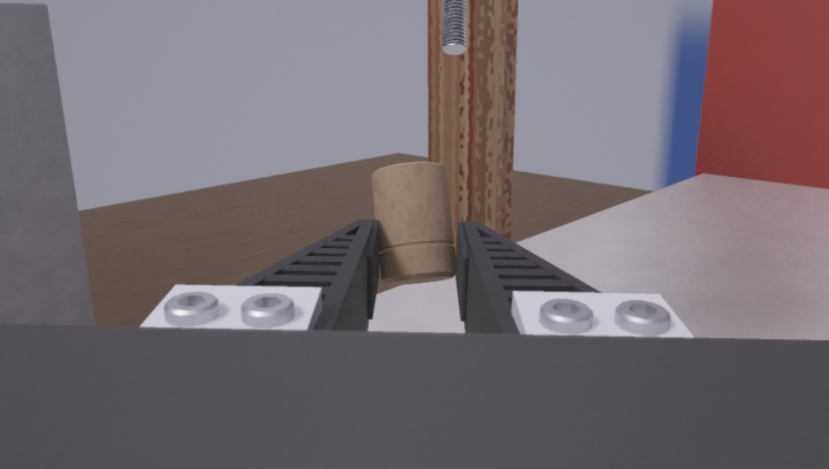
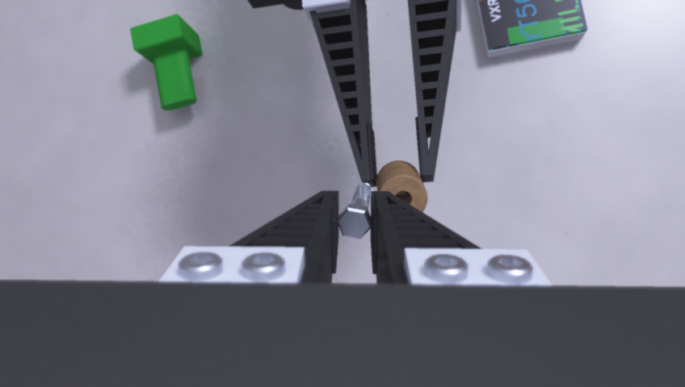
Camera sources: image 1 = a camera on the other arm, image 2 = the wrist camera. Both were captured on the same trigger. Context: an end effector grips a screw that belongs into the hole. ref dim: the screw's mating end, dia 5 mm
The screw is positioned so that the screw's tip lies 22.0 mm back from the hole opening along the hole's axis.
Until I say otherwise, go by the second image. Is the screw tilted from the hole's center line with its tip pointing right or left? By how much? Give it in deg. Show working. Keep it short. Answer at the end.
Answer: Tip at [364, 190]
20 mm back along its center line: [356, 215]
If it were straight, that would be at [365, 211]
The difference has a component of 9.6 px left
At about 3.89 px/mm, that's 9.6 / 3.89 = 2.5 mm
Its rear end leans asin(2.5 / 20) = 7° that way, so its tip points right
Final answer: 7° right

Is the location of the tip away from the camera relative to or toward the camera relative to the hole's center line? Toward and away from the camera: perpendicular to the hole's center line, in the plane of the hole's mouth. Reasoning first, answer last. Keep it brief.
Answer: The second image: tip at [364, 190], hole at [403, 199]
The first image: tip at [454, 50], hole at [408, 171]
Let g be the gap along the axis, d the offset away from the second image's camera, and s the offset to the right in the second image
s ≈ -11.3 mm
In the second image it looks -5.4 mm out along the axis: 0.29 g + 0.95 d + 0.1 s = -5.4
In the first image it looks 23.7 mm out along the axis: 0.97 g - 0.23 d + 0.02 s = 23.7
Solving: g = 22.0 mm, d = -11.2 mm
Final answer: toward

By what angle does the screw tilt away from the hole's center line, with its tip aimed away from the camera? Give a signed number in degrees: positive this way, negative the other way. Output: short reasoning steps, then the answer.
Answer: Tip at [364, 190]
20 mm back along its center line: [356, 215]
If it were straight, that would be at [365, 211]
The difference has a component of 3.1 px away from the camera
At about 3.71 px/mm, that's 3.1 / 3.71 = 0.8 mm
Its rear end leans asin(0.8 / 20) = 2° that way, so its tip points toward the camera
Final answer: -2

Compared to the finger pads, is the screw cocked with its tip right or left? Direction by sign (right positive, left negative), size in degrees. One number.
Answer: 6

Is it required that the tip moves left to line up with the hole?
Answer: no

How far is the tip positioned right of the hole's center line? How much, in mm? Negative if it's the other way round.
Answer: -11.3
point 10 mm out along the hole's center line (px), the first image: [403, 126]
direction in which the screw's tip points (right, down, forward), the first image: [-0.02, 0.98, -0.19]
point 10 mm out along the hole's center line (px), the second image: [405, 207]
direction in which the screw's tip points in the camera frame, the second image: [0.14, -0.33, 0.93]
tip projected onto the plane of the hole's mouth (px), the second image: [363, 172]
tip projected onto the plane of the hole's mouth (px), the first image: [466, 153]

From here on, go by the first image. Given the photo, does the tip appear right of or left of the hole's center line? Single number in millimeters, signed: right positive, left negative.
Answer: 12.5

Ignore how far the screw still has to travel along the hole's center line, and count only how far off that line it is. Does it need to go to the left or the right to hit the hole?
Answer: left
